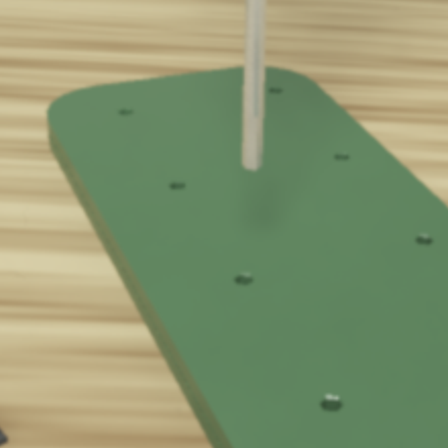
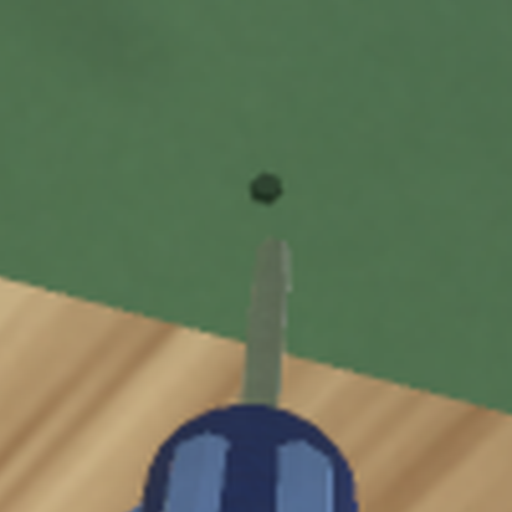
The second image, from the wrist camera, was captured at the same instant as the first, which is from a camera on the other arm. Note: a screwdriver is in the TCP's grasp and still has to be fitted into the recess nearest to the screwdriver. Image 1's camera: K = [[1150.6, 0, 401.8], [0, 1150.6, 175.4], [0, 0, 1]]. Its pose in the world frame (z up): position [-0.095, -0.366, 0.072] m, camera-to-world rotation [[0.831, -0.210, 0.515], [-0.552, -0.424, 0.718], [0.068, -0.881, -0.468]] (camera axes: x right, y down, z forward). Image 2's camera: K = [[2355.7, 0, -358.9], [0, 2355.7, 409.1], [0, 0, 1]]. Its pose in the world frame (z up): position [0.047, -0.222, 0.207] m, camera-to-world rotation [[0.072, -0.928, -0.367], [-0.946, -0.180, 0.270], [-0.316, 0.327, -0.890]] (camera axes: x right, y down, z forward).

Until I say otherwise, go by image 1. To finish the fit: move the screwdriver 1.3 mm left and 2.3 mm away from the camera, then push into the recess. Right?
Not yet. Tilt the screwdriver's back end 2.9 deg away from the camera, pivoting on its leading end. Twist it 2.9 deg clockwise, as seen from its back end. Then make that move, and slide it straight in.
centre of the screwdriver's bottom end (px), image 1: (252, 166)
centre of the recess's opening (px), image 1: (243, 279)
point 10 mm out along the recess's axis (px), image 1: (243, 230)
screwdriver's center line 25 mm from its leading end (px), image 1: (255, 26)
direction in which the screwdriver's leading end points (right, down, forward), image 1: [-0.09, 0.86, 0.51]
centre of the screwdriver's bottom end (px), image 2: (273, 252)
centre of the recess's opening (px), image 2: (265, 188)
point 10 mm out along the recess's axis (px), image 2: (257, 212)
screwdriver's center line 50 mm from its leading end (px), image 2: (255, 440)
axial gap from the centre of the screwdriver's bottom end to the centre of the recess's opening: 23.7 mm
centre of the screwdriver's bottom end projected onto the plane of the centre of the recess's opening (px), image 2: (291, 191)
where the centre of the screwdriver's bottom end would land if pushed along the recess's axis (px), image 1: (251, 286)
